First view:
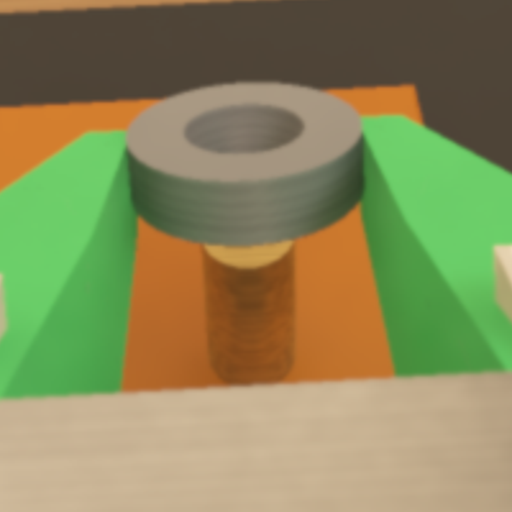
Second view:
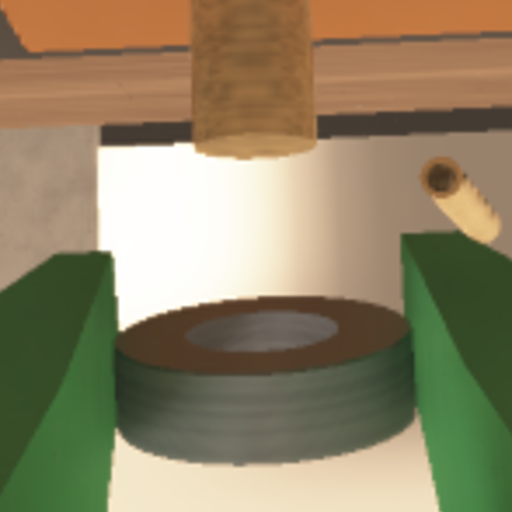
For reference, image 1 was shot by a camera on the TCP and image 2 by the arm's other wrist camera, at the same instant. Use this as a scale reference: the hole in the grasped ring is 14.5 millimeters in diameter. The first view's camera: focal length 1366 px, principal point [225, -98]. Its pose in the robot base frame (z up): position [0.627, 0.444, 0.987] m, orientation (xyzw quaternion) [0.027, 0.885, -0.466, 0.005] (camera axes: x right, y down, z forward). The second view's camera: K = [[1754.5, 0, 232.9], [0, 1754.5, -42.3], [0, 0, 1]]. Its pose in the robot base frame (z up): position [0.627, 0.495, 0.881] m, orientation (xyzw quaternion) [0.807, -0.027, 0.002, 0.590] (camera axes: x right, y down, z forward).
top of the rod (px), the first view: [247, 230]
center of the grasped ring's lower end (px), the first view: [247, 190]
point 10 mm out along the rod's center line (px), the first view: [245, 178]
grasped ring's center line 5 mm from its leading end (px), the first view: [245, 151]
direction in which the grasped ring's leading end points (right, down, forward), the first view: [0.06, 0.97, 0.25]
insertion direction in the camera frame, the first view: [0.03, 0.82, 0.57]
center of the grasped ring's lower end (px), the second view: [261, 331]
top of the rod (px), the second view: [255, 147]
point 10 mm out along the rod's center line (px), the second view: [259, 243]
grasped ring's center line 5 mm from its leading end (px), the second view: [265, 383]
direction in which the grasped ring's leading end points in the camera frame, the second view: [-0.06, -1.00, -0.04]
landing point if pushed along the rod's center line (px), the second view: [253, 123]
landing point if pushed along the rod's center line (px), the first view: [251, 298]
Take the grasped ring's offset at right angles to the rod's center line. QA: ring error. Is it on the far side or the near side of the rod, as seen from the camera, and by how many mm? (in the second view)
Near side, 12 mm
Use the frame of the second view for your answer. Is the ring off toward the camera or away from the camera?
toward the camera
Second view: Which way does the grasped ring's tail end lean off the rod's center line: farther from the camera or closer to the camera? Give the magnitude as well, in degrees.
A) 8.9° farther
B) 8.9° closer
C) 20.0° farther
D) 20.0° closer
C
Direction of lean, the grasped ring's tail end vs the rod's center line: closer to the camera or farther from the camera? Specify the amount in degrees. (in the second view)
20.0° farther
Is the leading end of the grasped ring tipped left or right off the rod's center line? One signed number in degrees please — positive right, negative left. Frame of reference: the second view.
-1.2
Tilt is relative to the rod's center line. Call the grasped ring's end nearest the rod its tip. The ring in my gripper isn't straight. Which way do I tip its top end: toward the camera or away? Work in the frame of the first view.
Toward the camera.
